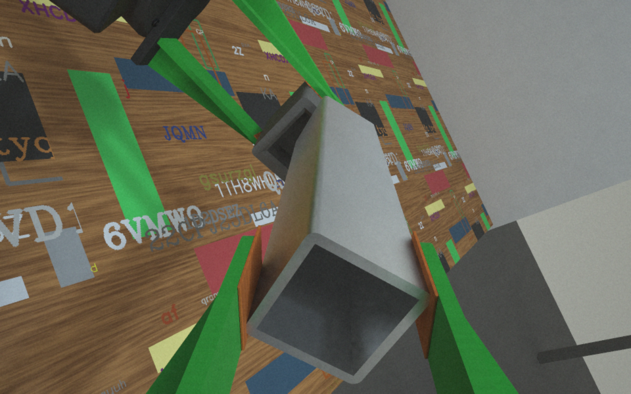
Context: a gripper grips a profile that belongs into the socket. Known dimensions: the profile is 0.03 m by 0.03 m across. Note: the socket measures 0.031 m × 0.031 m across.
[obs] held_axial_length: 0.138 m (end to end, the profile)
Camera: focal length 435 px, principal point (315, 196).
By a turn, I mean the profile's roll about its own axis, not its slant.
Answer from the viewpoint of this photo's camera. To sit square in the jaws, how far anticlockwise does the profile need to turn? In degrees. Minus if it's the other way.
30
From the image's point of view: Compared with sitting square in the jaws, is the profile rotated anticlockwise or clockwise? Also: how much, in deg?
30° clockwise
